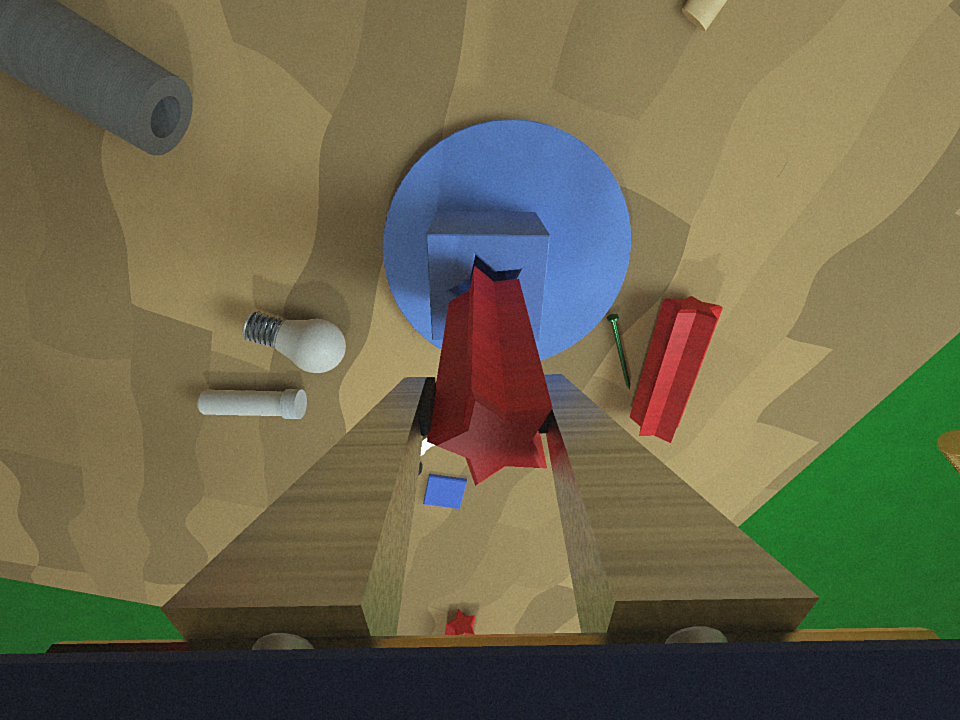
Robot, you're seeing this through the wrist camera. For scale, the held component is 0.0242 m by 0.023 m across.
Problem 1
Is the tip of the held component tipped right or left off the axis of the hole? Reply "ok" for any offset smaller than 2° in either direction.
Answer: ok
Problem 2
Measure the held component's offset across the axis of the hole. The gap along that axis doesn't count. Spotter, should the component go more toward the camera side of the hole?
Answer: Yes
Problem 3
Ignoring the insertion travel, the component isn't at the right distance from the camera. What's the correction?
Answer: Bring it closer to the camera.
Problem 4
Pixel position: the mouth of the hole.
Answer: (487, 291)
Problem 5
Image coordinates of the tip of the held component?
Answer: (487, 299)
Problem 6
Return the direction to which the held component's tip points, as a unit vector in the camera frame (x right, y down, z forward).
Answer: [0.00, -0.51, 0.86]
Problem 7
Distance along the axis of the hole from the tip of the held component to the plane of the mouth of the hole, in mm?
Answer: 4 mm
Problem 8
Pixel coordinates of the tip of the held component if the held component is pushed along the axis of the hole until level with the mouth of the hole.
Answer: (487, 295)
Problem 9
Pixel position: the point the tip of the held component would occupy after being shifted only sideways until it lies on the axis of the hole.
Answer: (487, 295)
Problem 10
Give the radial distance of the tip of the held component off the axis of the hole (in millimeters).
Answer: 1 mm
